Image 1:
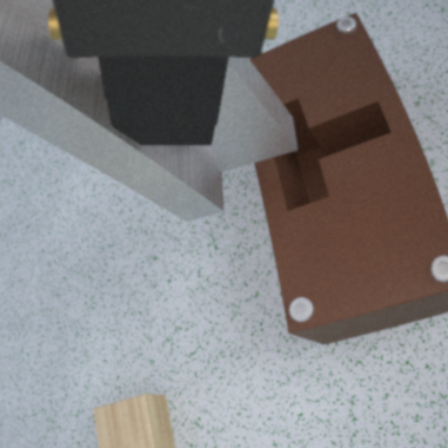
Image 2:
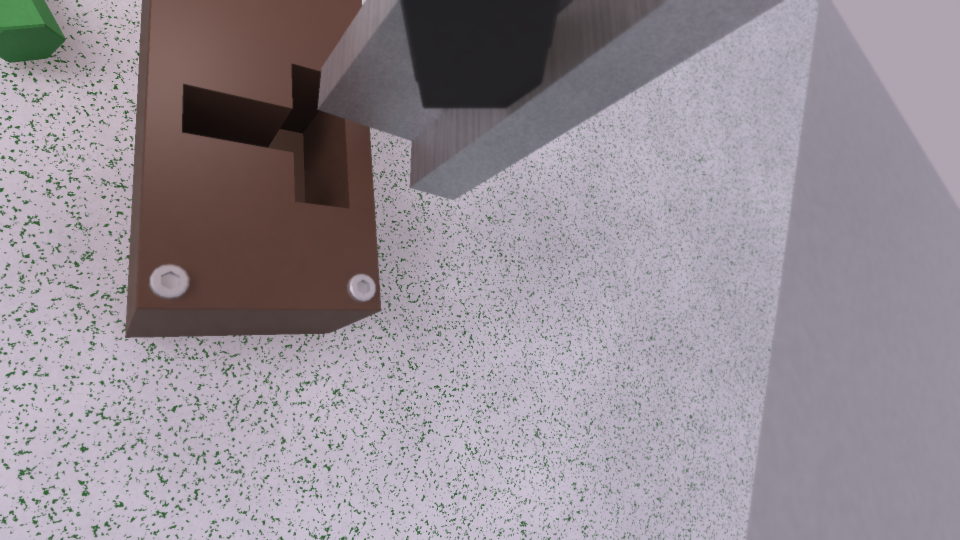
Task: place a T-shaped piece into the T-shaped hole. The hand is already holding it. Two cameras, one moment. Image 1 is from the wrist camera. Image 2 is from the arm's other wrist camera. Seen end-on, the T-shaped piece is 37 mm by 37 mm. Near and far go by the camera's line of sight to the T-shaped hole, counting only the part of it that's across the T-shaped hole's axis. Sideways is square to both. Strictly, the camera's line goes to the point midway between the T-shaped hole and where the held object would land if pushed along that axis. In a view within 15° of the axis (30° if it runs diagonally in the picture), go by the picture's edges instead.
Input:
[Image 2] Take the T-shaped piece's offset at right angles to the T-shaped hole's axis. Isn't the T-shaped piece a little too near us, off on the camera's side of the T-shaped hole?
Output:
No

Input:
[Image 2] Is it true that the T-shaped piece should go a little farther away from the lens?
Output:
No

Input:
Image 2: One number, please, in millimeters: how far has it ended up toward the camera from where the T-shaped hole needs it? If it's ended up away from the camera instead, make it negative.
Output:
-15 mm

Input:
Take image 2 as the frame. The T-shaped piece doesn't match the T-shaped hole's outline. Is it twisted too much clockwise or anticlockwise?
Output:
clockwise

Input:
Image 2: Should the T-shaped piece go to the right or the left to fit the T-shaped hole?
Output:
It should go to the left.

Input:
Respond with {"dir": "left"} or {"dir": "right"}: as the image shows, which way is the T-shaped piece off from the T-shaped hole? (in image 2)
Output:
{"dir": "right"}
